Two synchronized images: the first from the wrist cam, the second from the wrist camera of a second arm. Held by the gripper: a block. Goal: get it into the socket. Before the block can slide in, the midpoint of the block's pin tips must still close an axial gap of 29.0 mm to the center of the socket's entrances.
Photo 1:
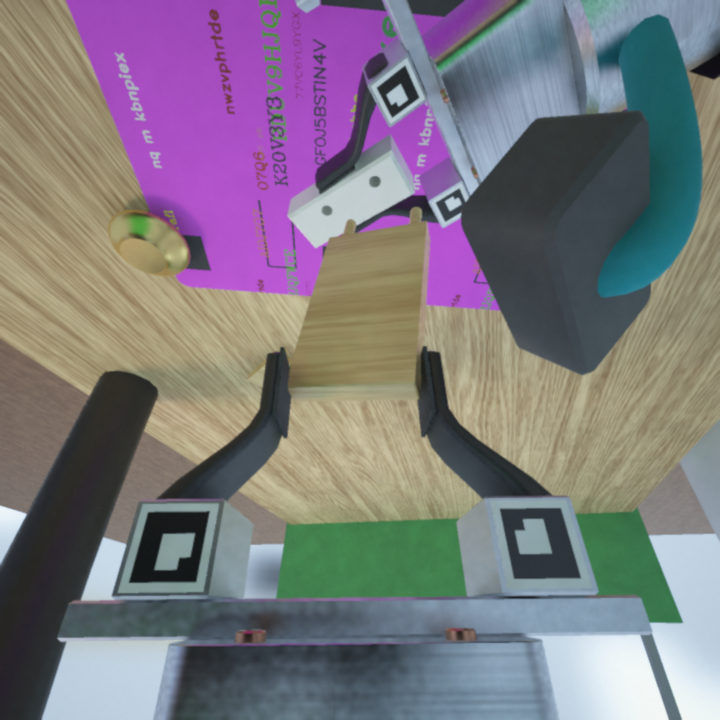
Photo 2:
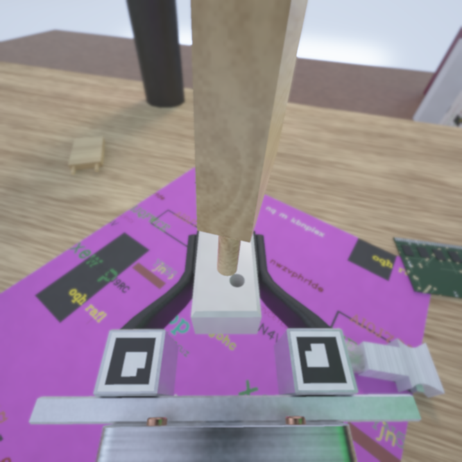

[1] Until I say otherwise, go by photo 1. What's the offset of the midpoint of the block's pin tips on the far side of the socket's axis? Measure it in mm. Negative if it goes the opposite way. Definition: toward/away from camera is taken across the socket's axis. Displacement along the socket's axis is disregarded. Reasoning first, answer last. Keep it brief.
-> Photo 1: leading end at (382, 217), socket at (350, 196)
Photo 2: leading end at (241, 230), socket at (236, 250)
Let g be the gap along the axis, d the offset away from photo 1's camera, and s the offset to the right in photo 1
s ≈ 13.9 mm
In photo 1 it looks 6.4 mm out along the axis: 0.51 g + 0.86 d - 0.06 s = 6.4
In photo 2 it looks 1.0 mm across the axis (right is positive): -0.88 d - 0.48 s = 1.0
Solving: g = 28.9 mm, d = -8.7 mm
So: -8.7
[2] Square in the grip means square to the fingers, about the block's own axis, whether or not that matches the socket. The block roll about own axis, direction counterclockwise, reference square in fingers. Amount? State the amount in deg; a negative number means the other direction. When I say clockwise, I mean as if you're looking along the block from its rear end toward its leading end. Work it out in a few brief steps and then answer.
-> Across its leading end, its midline runs from (346, 223) to (421, 210)
Square in the fingers, that would run from (344, 213) to (421, 220)
So it's rolled about 17° counterclockwise
So: 17
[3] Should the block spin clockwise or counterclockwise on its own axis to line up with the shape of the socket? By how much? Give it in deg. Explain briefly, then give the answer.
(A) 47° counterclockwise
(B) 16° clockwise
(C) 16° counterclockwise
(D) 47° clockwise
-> Across its leading end, its midline runs from (346, 223) to (421, 210)
Matched to the socket, that would run from (351, 232) to (418, 200)
So it's rolled about 16° clockwise
So: C
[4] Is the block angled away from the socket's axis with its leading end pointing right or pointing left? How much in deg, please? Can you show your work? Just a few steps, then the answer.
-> Leading end at (382, 217)
50 mm back along its center line: (365, 311)
If it were straight, that would be at (385, 310)
The difference has a component of 20.6 px left
At about 3.18 px/mm, that's 20.6 / 3.18 = 6.5 mm
Its rear end leans asin(6.5 / 50) = 7° that way, so its leading end points right
So: Right, 7°
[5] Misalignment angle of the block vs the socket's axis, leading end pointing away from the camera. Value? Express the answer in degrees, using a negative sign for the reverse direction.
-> -1
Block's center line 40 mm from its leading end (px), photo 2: (270, 7)
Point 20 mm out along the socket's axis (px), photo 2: (237, 211)
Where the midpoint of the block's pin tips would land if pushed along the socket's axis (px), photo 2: (237, 289)
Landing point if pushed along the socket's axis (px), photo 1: (381, 177)
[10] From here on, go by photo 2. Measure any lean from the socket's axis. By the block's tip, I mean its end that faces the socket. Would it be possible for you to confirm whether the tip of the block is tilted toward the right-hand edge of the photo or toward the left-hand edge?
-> It is tilted toward the left-hand edge.
